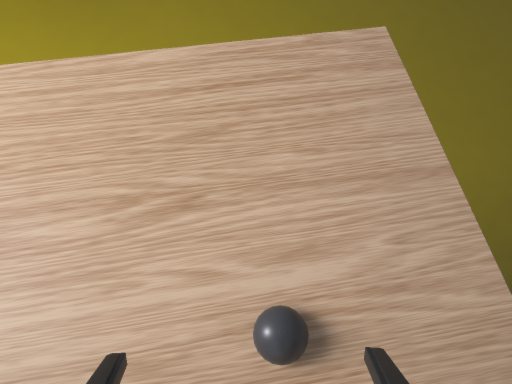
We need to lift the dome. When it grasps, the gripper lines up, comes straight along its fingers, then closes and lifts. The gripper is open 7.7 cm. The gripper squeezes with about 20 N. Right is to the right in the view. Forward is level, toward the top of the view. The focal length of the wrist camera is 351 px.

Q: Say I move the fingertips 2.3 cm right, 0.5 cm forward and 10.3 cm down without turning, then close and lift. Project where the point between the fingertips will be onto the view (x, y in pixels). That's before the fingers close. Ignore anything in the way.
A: (284, 348)

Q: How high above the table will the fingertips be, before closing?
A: 1.6 cm

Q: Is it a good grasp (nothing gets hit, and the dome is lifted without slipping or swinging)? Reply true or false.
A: false
